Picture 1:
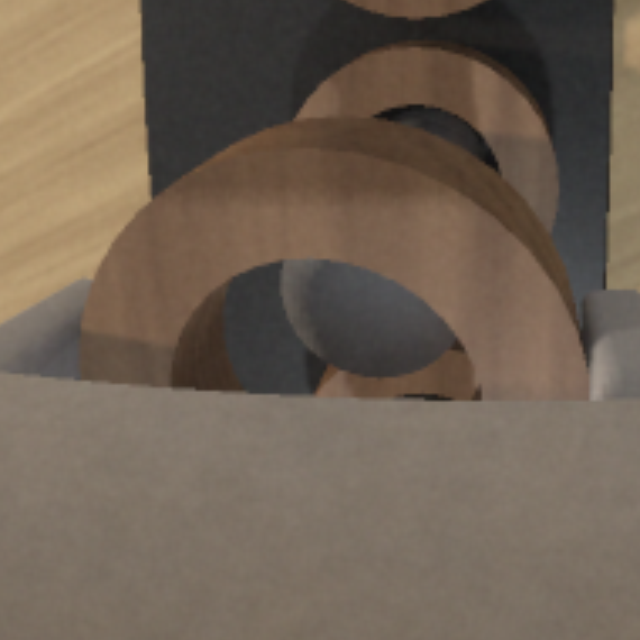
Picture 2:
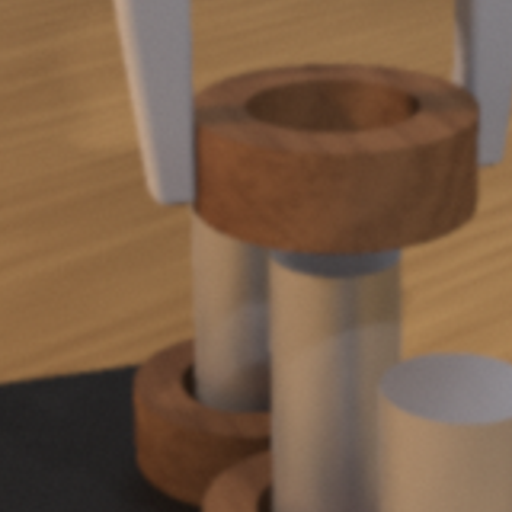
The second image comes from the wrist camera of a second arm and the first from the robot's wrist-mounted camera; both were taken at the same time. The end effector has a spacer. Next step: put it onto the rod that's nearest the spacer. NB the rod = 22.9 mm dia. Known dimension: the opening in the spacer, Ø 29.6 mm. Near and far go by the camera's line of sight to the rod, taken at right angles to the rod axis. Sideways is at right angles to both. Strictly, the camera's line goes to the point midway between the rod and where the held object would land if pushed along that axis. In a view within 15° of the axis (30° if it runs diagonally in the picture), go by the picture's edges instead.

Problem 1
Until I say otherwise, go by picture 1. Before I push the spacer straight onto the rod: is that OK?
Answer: Yes. It's lined up and straight, so slide it straight on.
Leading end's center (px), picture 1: (352, 337)
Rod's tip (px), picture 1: (373, 291)
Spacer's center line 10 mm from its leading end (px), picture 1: (336, 377)
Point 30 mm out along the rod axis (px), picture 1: (325, 408)
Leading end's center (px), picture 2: (332, 200)
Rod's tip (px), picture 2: (335, 251)
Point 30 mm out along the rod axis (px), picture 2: (334, 88)
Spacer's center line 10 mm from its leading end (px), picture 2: (332, 145)
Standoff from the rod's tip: 10.4 mm
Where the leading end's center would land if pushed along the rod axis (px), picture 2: (333, 255)
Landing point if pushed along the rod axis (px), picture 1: (366, 303)
